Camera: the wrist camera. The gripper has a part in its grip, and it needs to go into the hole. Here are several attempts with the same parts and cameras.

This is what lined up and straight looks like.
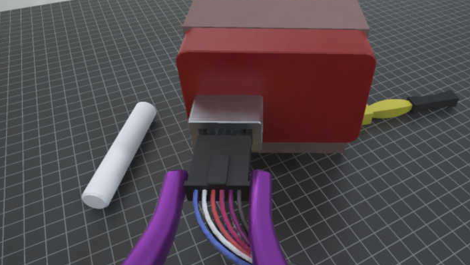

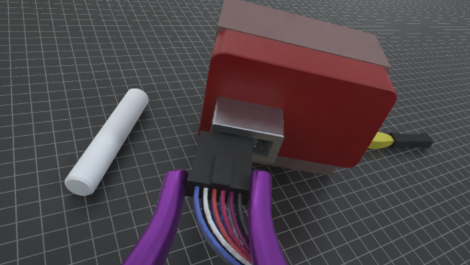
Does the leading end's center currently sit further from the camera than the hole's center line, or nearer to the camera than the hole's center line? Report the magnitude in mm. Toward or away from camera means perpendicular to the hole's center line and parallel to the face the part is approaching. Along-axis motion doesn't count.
nearer, 0.5 mm
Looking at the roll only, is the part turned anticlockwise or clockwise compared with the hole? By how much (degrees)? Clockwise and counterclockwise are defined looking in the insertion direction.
clockwise, 0.6°
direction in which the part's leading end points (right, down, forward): [-0.01, -0.66, 0.75]
